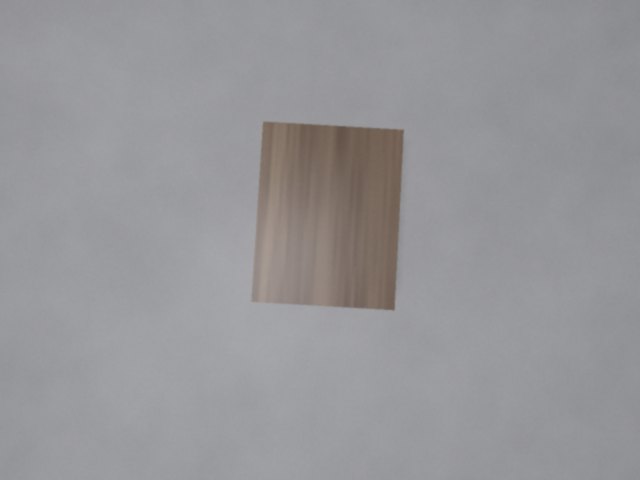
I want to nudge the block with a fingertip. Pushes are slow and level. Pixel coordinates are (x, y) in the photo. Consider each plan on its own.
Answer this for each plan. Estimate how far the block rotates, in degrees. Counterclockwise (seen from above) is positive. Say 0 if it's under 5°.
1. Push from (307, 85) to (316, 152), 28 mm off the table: 0
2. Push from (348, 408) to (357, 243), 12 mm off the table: 26
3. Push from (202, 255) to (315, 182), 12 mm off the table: -32
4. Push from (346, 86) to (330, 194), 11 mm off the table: 0
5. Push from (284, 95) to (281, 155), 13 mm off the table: 9
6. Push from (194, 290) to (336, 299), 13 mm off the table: 37
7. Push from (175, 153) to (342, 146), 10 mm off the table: -34
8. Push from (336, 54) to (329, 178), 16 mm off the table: 0
